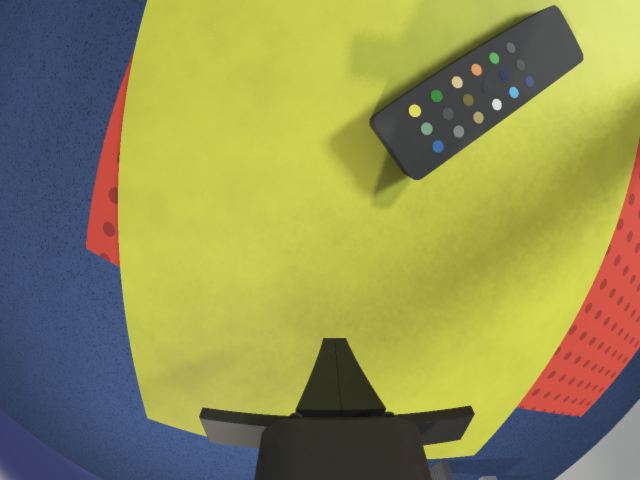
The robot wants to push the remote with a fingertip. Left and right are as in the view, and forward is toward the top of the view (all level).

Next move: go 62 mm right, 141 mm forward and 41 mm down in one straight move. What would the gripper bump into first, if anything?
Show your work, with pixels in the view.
Path of the gripper's tip: [334, 342] to [441, 86]
Height above the table: 51 mm to 10 mm
After 128 mm, a finger hits the remote at [433, 126].
Answer: The remote
